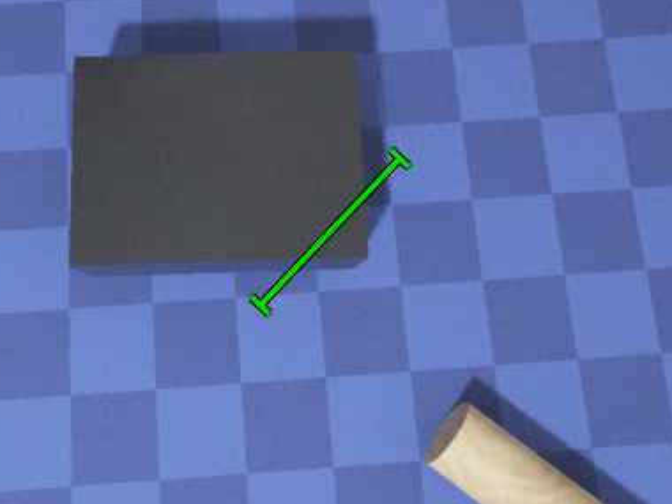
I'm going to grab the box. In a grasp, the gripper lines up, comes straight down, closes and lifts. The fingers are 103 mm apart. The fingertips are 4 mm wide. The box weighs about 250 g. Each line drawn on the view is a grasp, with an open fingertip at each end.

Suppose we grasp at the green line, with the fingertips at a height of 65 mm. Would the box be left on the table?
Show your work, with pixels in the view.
Open fingertips: [260, 305] and [399, 158]
Way in: clear.
Between the pads: nothing. They close 3 mm short of it.
Answer: Yes.
